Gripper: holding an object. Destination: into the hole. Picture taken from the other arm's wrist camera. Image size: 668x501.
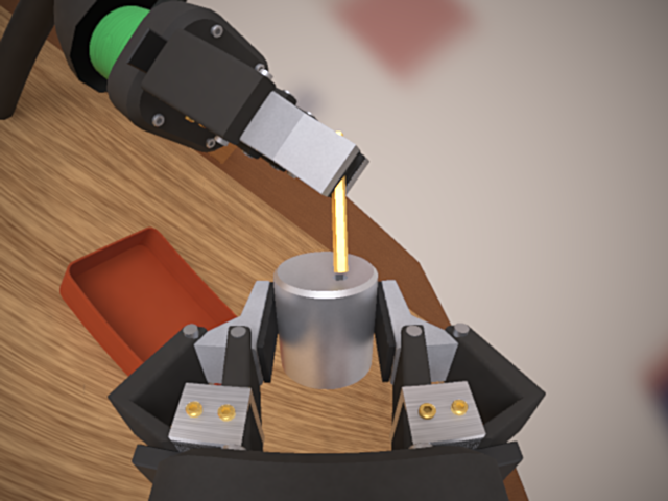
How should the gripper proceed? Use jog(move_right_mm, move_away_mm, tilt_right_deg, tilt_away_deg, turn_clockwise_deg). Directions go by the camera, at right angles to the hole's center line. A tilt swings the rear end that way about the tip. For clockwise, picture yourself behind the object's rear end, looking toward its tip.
jog(-0.3, 1.7, 2, -22, 2)
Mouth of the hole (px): (340, 277)
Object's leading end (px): (340, 272)
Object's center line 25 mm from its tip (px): (338, 193)
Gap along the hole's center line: 2.6 mm
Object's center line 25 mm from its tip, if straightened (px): (341, 193)
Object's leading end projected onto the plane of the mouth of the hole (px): (340, 279)
